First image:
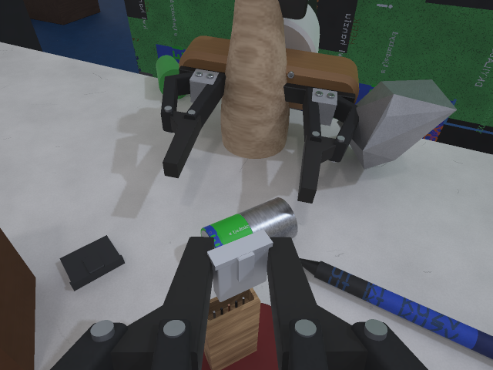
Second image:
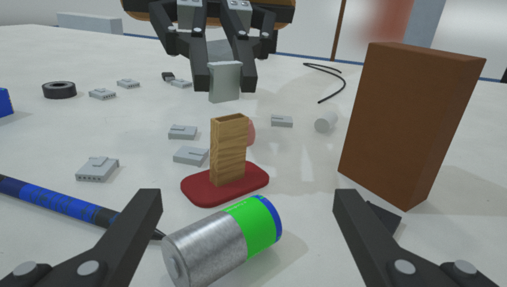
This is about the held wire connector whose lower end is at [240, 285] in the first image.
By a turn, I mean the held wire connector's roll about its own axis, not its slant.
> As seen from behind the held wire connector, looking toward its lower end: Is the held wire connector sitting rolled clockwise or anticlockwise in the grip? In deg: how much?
Anticlockwise, 27°
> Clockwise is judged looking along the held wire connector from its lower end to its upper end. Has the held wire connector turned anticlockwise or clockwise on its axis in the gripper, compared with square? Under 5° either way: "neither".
Clockwise
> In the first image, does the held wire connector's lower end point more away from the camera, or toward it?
Away
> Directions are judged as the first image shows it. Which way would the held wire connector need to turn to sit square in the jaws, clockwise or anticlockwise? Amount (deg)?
Clockwise, 27°
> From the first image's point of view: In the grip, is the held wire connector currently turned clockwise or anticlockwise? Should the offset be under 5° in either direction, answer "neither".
Anticlockwise
